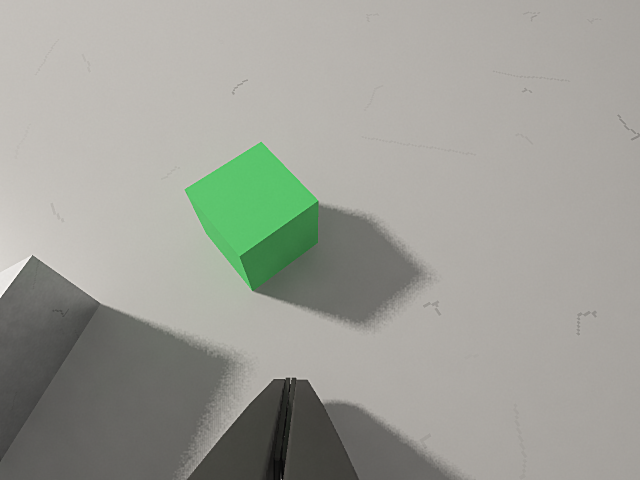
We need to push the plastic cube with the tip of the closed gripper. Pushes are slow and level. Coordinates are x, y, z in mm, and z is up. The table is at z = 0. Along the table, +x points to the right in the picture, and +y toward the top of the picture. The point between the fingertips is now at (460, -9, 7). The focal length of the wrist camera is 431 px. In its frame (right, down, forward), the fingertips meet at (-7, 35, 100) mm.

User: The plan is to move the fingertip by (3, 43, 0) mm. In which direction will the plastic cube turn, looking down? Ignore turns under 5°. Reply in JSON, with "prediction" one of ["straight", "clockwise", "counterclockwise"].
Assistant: {"prediction": "counterclockwise"}

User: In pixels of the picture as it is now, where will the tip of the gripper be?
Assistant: (307, 225)

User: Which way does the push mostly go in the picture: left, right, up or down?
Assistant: up
